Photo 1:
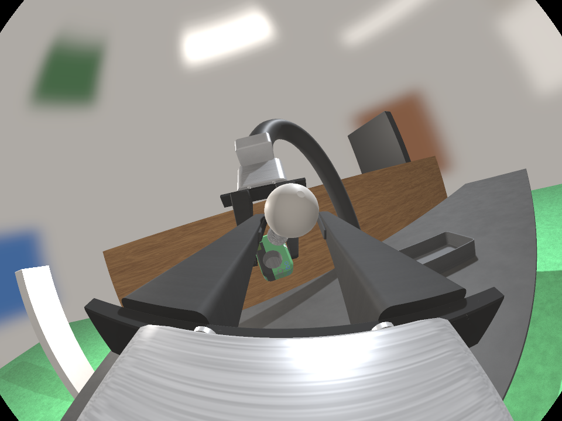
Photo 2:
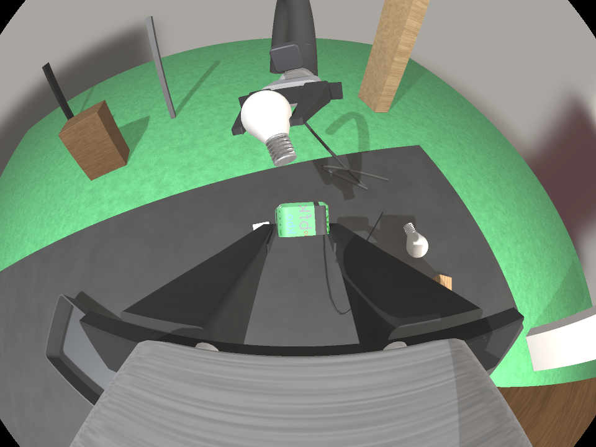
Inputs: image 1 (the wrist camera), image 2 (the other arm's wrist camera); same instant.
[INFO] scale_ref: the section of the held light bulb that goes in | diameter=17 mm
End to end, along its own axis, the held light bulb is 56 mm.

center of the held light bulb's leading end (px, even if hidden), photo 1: [276, 236]
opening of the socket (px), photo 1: [272, 259]
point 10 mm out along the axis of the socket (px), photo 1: [271, 255]
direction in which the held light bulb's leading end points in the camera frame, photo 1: [-0.27, 0.54, 0.80]
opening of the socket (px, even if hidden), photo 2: [299, 204]
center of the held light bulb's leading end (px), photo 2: [285, 161]
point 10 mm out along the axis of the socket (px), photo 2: [299, 190]
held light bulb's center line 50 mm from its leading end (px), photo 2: [260, 102]
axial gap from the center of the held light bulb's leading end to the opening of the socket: 29.0 mm
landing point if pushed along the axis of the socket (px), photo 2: [288, 204]
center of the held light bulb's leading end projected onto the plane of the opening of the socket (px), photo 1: [279, 250]
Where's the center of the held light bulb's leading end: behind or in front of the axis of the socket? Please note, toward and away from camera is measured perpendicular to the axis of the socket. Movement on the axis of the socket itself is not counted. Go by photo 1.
behind
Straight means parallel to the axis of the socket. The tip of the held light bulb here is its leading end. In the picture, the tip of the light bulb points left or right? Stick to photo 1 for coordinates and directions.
left
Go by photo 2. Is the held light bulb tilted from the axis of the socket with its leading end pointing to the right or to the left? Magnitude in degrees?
right, 19°
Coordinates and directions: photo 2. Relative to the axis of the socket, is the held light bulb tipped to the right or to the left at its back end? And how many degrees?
left, 19°
